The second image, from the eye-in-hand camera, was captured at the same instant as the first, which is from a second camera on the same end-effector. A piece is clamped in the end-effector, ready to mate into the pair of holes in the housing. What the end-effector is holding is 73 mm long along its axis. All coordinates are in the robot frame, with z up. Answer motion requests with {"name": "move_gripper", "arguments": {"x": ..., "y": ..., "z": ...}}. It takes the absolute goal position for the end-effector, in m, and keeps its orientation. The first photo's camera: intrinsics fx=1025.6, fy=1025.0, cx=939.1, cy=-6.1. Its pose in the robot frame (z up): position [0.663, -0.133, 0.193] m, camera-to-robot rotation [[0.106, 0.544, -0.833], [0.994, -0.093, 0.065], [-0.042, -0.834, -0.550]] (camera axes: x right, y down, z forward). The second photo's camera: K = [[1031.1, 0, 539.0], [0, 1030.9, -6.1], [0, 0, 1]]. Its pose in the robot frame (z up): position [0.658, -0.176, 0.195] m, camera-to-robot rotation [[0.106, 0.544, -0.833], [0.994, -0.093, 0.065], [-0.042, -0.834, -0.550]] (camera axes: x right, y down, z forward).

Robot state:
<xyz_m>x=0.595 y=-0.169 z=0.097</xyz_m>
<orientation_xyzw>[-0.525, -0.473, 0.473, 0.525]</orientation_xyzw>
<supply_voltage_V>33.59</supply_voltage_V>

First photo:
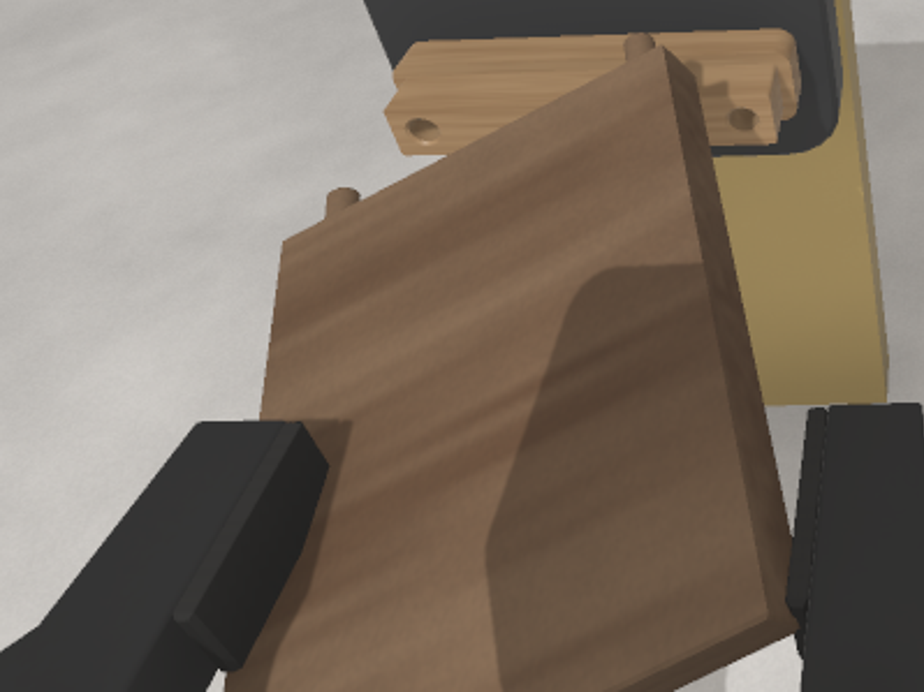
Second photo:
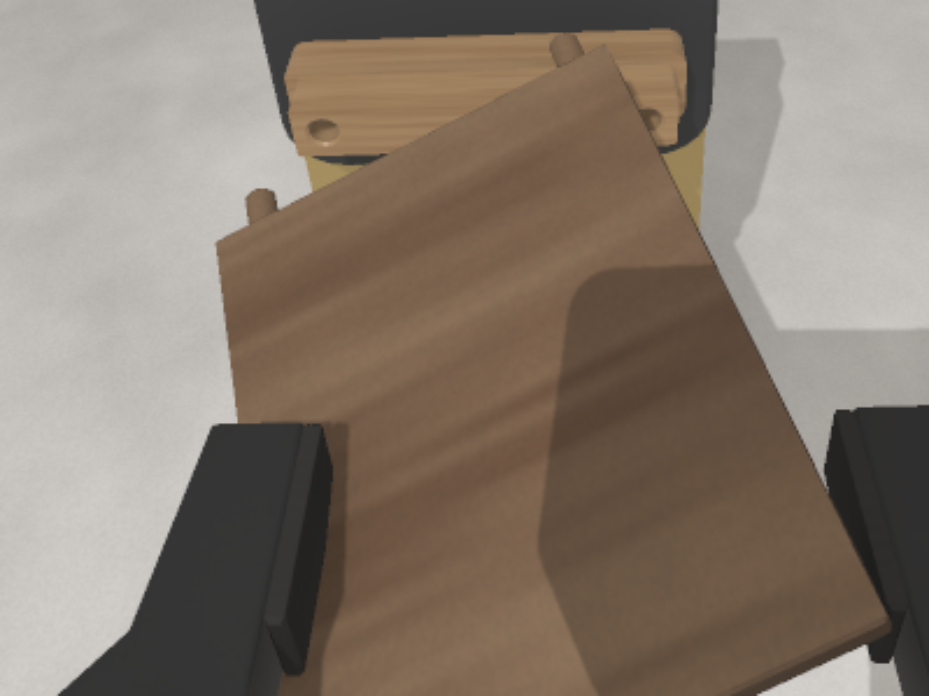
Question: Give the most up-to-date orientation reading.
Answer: [-0.525, -0.473, 0.473, 0.525]
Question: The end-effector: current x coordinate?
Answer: 0.595
